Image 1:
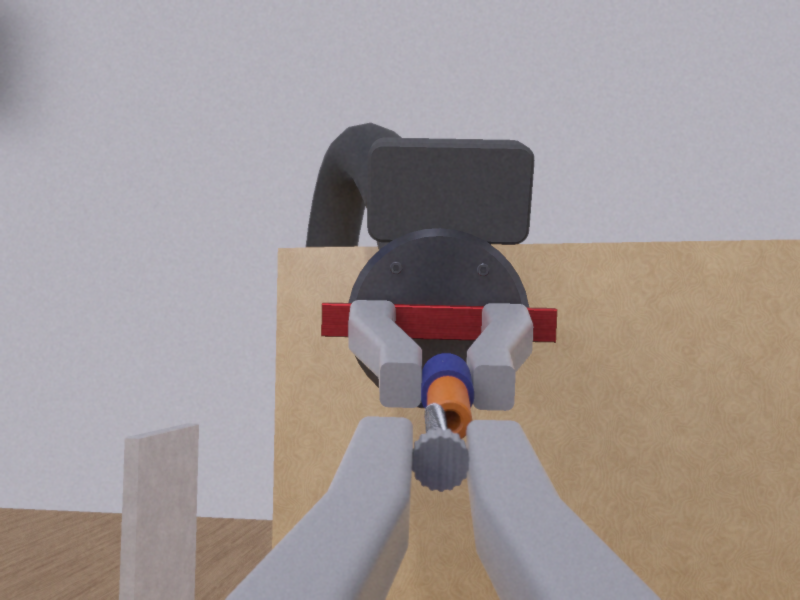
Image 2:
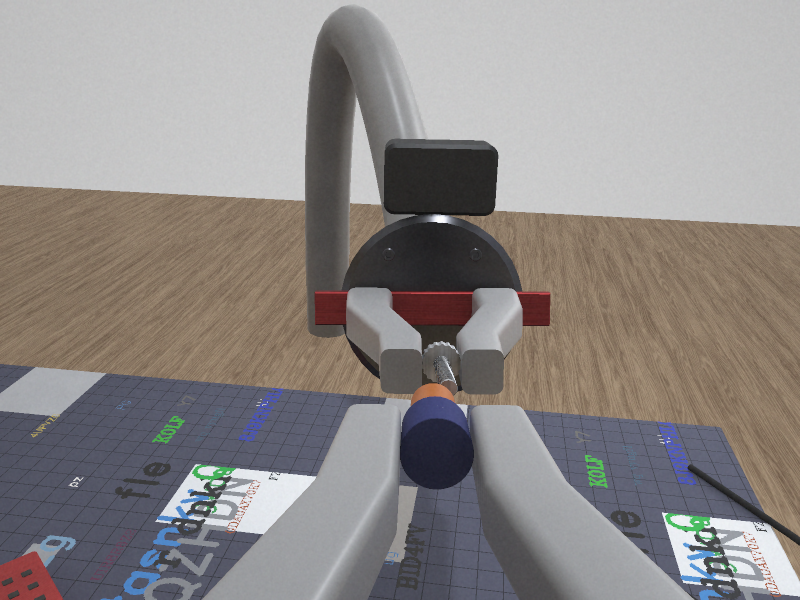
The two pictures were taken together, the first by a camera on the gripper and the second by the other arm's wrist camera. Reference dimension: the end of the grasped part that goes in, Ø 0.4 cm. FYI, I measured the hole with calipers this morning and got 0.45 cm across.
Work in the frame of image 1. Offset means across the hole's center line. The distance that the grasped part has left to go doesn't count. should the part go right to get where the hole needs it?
yes

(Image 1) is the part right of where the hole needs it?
no

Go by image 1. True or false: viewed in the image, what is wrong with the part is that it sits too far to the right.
False

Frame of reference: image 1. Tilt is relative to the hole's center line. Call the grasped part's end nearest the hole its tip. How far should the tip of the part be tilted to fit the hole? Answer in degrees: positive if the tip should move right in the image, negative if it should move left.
+2°

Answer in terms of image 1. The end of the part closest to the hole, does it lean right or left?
It leans left.

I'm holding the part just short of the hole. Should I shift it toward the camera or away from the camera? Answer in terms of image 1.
I should shift it away from the camera.
